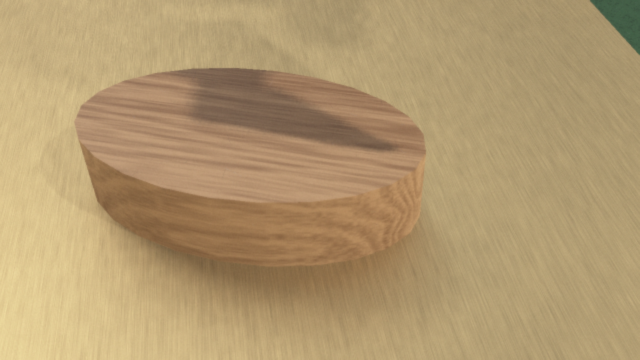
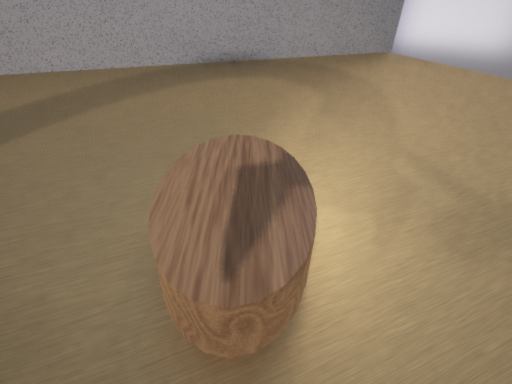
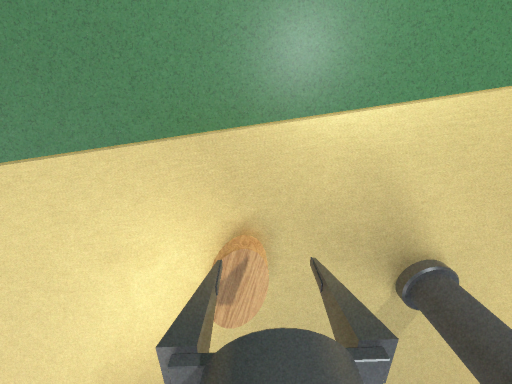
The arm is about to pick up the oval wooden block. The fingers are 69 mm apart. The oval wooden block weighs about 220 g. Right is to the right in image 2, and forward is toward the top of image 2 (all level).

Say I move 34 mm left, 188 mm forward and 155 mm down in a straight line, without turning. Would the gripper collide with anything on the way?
Yes
